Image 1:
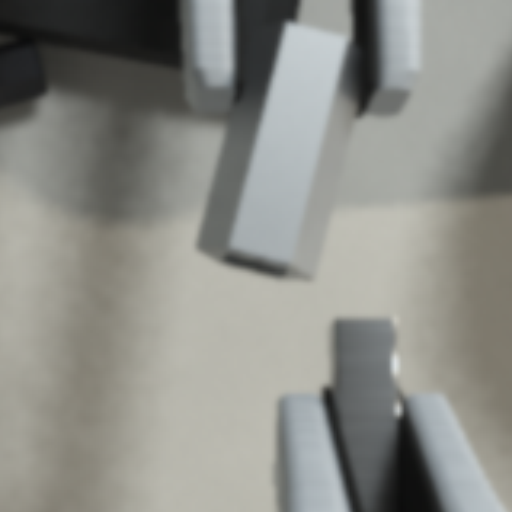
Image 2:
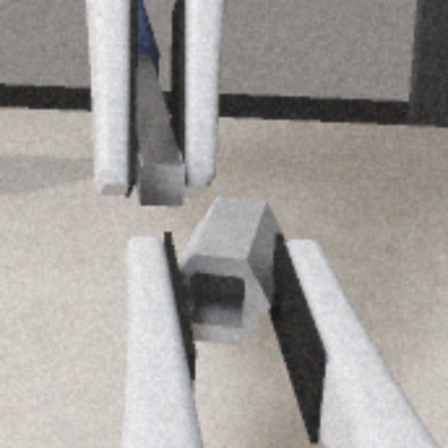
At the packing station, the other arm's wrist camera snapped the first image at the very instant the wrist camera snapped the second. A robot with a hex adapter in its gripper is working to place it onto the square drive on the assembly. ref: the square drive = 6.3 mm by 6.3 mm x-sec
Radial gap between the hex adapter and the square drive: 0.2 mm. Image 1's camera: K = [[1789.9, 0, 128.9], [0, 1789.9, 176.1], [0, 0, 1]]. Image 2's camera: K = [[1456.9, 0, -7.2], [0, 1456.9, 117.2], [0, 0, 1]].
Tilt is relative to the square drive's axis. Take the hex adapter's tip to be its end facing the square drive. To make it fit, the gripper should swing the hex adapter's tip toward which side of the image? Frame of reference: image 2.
Left
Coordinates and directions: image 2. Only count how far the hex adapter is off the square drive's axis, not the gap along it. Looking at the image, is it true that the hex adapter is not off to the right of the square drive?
No
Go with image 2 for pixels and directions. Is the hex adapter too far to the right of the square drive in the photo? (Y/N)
Y
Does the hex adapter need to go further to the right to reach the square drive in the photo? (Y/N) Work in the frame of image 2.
N
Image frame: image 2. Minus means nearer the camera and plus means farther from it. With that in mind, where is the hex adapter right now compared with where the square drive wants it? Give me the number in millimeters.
+8.1 mm
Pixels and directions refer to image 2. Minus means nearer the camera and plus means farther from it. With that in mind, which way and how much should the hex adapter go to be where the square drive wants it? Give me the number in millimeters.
-8.1 mm
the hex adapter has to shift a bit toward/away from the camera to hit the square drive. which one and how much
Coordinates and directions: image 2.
toward, 8.1 mm
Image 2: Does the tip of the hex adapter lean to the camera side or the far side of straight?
It leans to the far side, by 8°.
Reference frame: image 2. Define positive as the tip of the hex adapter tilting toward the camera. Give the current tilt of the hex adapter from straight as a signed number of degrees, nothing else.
-8
